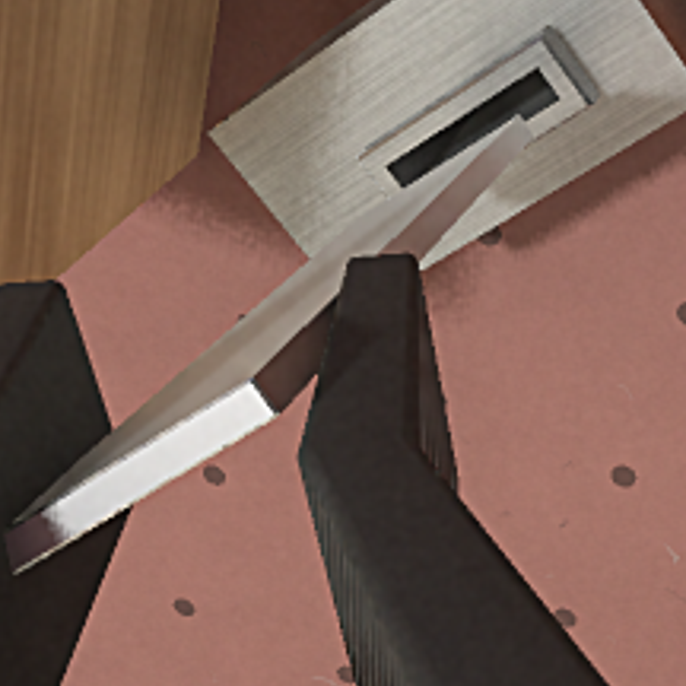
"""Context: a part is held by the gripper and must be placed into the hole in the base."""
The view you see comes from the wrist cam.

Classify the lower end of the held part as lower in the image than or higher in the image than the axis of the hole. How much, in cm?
Higher, 0.11 cm

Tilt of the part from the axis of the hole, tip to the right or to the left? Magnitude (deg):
Left, 3.9°

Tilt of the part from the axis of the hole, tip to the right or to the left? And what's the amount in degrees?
Left, 3.9°

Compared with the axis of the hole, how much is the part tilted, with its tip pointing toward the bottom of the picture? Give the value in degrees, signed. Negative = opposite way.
10.5

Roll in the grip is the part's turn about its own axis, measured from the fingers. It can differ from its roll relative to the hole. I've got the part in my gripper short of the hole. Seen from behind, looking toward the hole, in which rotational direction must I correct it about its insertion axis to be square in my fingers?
Clockwise
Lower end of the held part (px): (444, 177)
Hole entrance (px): (470, 133)
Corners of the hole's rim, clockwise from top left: (384, 166), (537, 66), (561, 99), (408, 196)
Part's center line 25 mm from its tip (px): (364, 254)
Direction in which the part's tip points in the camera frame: [0.15, -0.31, 0.94]
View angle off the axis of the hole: 28.6°

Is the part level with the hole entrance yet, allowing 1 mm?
No
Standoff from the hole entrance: 1.31 cm
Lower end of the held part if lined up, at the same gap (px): (429, 187)
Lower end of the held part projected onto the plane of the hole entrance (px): (484, 125)
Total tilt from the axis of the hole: 11.2°
